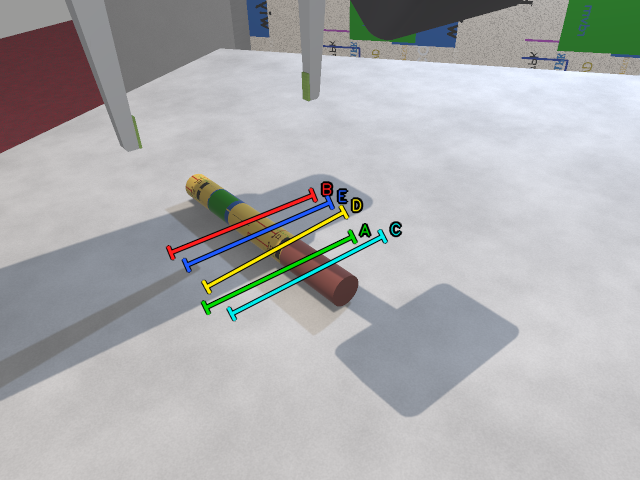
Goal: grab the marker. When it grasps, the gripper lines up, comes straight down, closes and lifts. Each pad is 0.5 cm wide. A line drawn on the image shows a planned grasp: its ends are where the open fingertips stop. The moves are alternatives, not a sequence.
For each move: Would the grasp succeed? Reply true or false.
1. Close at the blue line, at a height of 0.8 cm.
true
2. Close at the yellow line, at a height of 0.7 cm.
true
